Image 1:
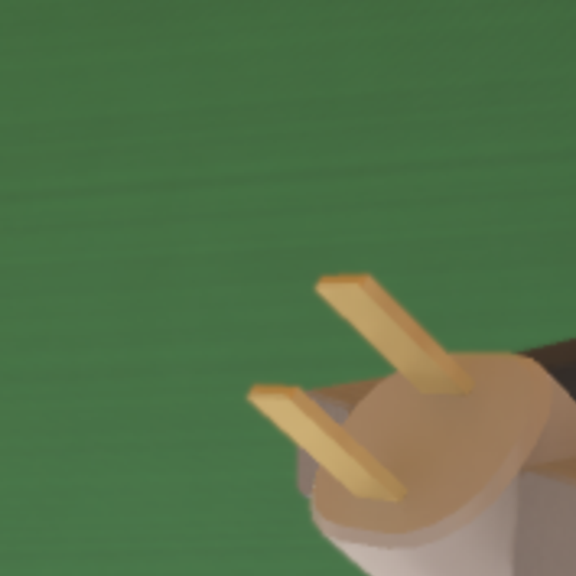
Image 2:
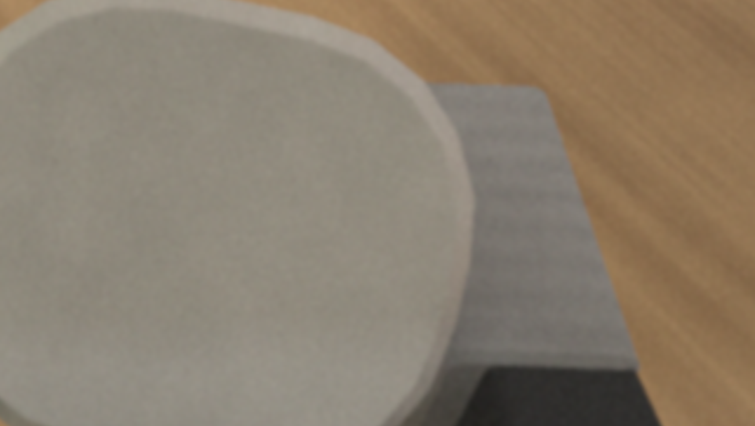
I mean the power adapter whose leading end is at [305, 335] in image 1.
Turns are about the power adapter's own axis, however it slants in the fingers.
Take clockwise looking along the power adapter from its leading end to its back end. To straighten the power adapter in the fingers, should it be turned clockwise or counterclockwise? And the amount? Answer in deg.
Clockwise, 10 deg

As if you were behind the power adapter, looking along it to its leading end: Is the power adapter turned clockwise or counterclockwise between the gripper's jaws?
Clockwise
